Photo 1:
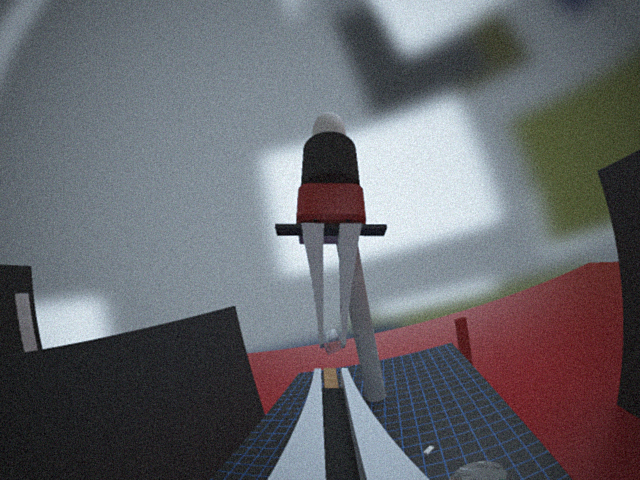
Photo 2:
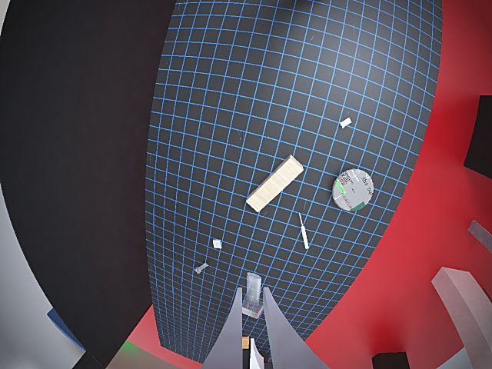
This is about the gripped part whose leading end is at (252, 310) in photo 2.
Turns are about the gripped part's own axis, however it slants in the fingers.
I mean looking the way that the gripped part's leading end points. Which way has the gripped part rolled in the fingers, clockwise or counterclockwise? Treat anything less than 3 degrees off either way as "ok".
Clockwise
